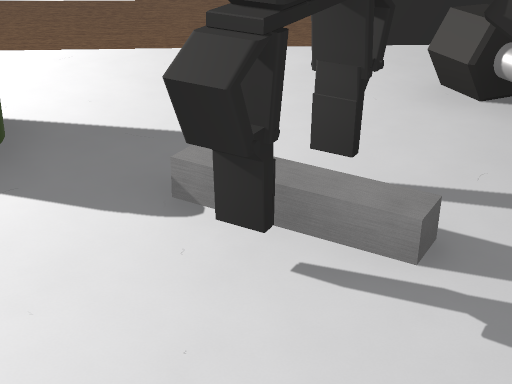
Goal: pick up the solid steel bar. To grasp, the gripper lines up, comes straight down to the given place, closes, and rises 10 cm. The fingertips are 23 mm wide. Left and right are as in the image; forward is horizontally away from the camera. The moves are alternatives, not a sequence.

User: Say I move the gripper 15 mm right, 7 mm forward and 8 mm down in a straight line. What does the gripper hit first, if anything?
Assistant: Nothing

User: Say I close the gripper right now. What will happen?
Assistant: It's held firmly, and lifts cleanly.

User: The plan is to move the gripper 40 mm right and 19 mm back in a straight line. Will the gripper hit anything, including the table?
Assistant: No

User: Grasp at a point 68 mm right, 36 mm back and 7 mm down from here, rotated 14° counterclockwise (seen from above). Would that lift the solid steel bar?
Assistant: No.

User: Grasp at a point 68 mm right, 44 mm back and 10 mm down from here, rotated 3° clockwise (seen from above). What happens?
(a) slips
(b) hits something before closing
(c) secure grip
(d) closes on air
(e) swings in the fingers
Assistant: d

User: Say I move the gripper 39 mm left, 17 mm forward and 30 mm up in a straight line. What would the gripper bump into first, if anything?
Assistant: Nothing
